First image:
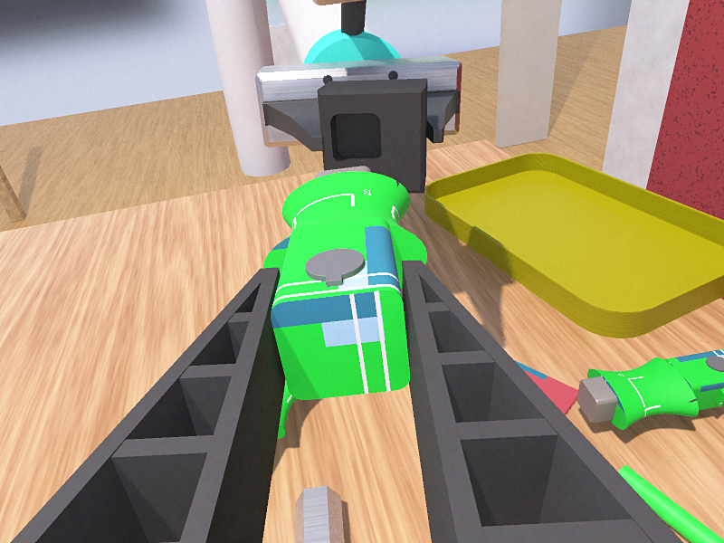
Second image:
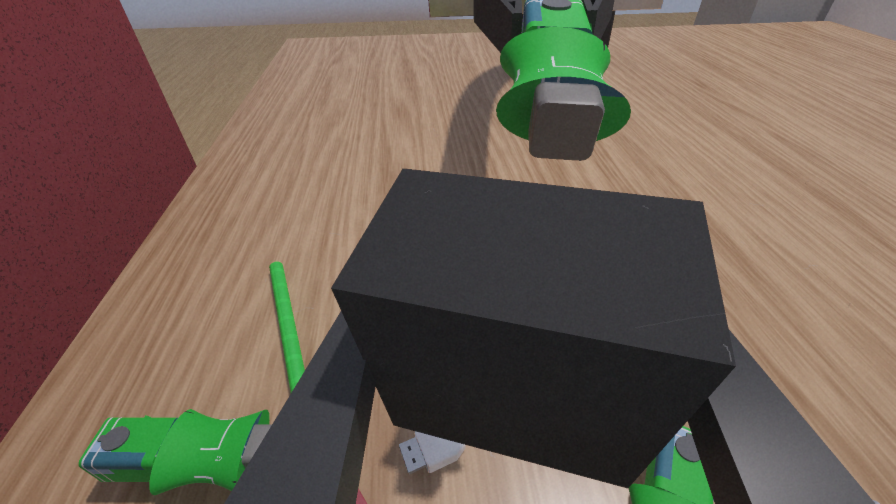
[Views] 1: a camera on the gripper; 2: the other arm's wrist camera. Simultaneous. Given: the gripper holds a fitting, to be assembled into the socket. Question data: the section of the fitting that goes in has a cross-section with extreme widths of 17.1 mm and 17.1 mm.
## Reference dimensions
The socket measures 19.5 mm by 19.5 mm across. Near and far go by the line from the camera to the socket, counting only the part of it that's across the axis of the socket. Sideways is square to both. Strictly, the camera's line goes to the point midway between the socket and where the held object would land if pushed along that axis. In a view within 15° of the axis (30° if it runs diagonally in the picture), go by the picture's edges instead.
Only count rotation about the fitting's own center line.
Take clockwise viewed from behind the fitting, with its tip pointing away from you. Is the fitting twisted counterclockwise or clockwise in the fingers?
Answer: counterclockwise
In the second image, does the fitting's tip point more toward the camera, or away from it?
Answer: toward
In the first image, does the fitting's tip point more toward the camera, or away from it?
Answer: away
